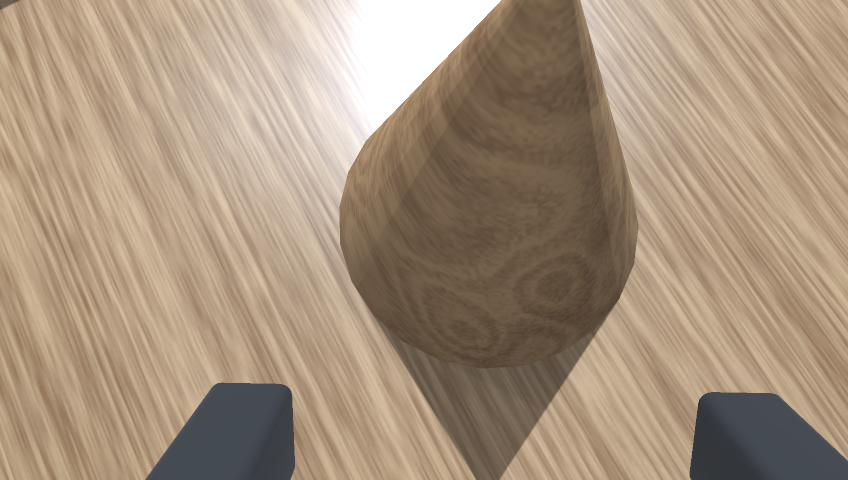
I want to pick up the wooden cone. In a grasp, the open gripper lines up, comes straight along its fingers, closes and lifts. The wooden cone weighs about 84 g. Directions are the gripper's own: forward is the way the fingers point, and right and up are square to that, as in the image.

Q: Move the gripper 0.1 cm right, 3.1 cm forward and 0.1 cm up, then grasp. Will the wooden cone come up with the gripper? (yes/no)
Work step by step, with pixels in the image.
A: Open fingertips: [329, 348] and [640, 354]
Their height above the table: 1.6 cm
Way in: clear.
The fingers overlap it by 0.2 cm from their tips.
They only catch its edge, so the first finger pushes it aside.
Answer: no
